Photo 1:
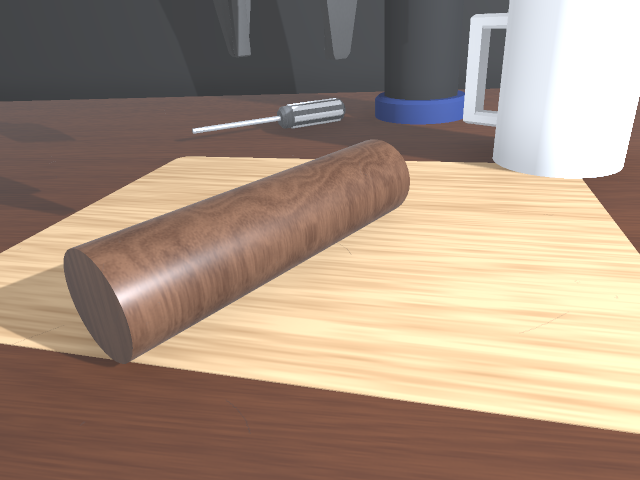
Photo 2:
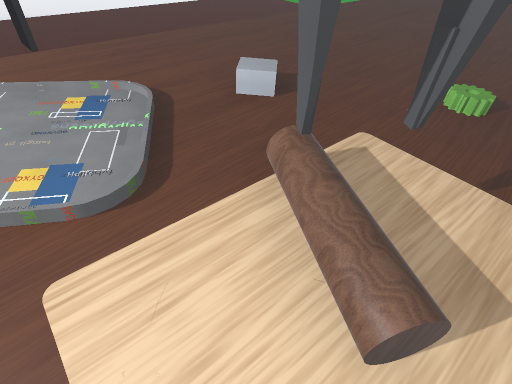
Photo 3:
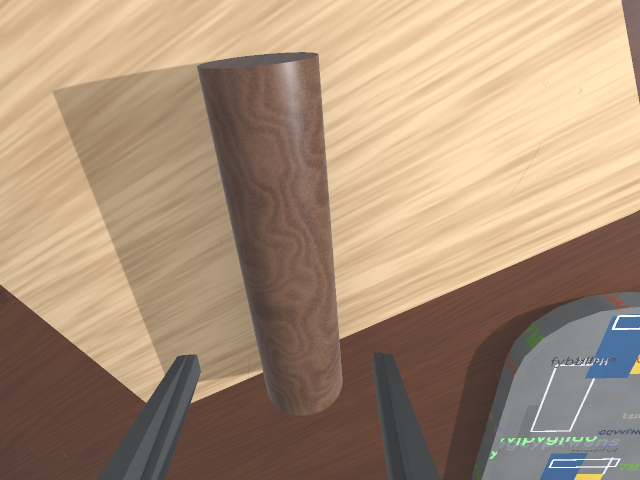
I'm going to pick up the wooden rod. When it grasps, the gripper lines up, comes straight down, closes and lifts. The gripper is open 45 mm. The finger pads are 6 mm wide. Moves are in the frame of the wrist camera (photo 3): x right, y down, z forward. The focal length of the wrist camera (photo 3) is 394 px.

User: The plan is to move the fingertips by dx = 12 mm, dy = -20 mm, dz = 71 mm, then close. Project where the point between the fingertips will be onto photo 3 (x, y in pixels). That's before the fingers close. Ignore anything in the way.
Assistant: [326, 265]

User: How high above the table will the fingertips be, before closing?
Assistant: 10 mm

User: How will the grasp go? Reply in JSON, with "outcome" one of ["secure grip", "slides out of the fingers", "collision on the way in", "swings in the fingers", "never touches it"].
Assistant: {"outcome": "collision on the way in"}
